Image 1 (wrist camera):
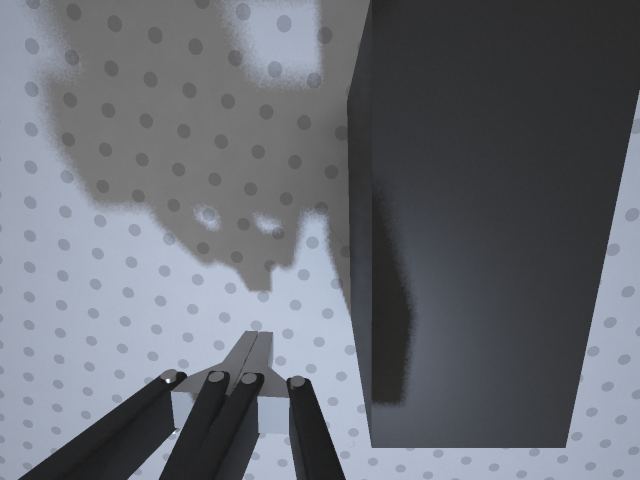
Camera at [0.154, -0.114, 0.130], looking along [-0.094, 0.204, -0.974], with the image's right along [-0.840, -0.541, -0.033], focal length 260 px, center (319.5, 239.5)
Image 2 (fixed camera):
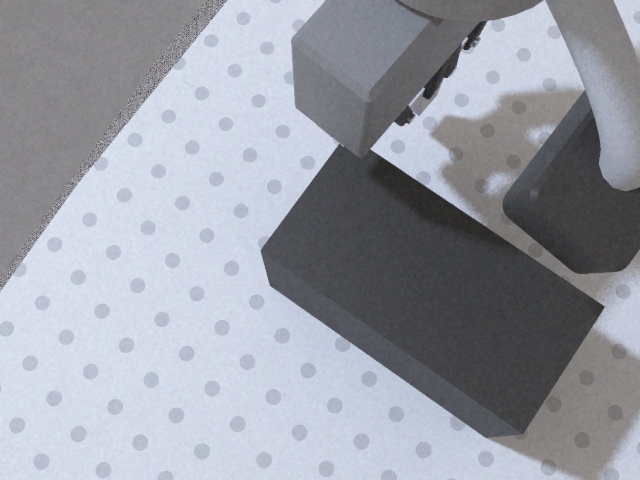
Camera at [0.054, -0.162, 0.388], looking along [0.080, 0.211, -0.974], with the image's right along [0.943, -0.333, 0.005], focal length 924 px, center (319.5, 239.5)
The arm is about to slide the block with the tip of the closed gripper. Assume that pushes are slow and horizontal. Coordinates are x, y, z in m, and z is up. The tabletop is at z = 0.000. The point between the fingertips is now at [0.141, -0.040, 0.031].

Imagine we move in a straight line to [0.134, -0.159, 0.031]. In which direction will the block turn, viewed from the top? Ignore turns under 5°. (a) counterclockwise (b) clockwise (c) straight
b
